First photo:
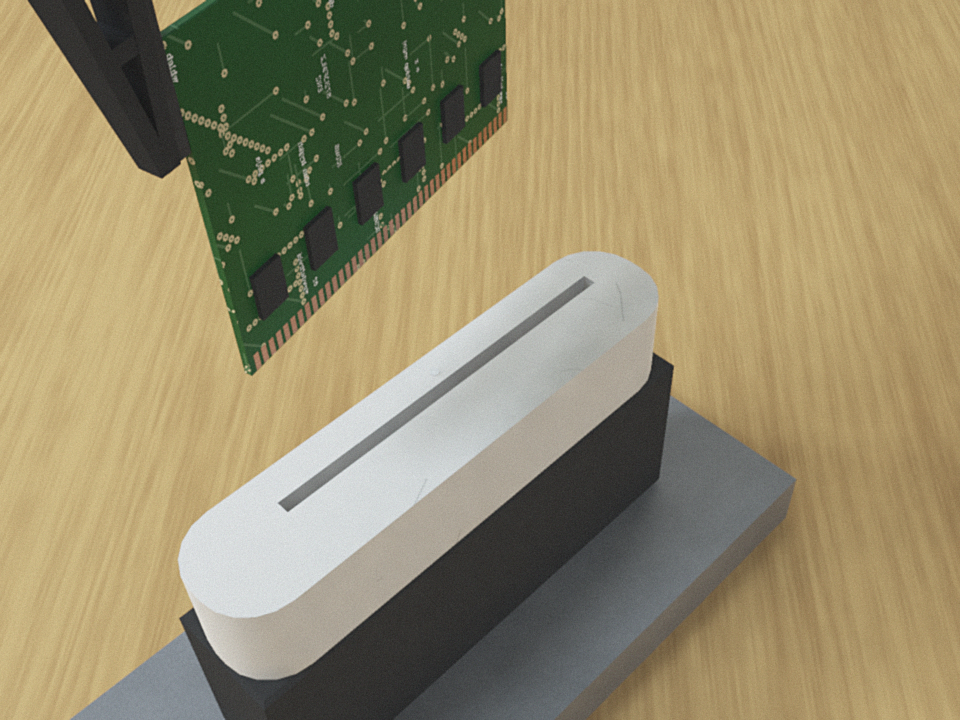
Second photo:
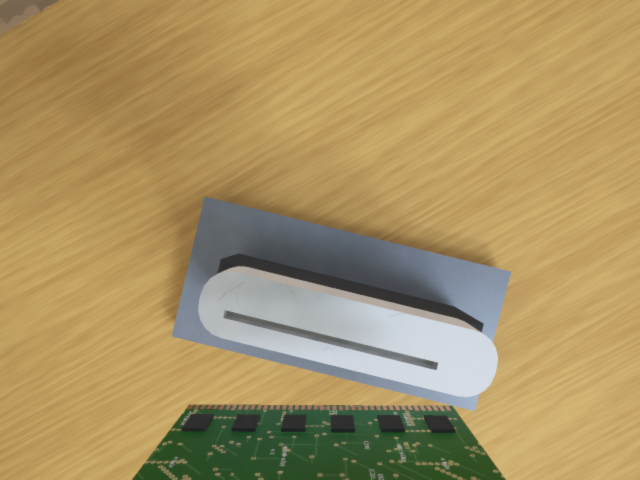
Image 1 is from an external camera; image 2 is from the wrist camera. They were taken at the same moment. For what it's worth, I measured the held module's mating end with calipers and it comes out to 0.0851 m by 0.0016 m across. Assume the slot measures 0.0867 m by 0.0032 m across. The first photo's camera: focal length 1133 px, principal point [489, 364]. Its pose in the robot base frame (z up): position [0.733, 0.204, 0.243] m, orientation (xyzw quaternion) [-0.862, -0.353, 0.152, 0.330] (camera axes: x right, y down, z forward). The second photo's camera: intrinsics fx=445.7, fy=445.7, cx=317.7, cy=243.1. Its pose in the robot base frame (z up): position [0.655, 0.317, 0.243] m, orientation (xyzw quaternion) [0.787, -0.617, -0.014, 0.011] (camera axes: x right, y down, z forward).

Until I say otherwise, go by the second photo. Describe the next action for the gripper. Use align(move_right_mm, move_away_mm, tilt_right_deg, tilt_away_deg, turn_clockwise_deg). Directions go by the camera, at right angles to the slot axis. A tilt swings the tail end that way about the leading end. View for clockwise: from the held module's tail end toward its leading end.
align(4.4, -13.7, 0, 0, 14)
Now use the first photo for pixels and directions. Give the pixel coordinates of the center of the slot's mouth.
[449, 383]
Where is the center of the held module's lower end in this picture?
[390, 233]
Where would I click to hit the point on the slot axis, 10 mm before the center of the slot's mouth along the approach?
[446, 350]
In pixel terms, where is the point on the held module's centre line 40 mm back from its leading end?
[368, 49]
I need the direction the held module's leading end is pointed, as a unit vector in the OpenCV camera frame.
[0.03, 0.68, 0.73]
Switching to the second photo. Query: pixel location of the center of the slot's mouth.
[330, 340]
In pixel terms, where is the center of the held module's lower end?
[320, 407]
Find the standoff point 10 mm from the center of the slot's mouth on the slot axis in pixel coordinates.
[331, 347]
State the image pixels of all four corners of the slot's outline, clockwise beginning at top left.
[226, 310], [437, 362], [435, 370], [224, 318]
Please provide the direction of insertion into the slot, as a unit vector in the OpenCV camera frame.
[0.01, -0.03, 1.00]
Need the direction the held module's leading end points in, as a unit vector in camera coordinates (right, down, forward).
[0.01, -0.03, 1.00]
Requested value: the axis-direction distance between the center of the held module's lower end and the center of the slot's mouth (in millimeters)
32 mm
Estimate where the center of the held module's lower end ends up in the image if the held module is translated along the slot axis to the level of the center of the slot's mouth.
[320, 375]
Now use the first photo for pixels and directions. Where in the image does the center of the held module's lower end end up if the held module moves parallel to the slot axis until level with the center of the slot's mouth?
[404, 347]
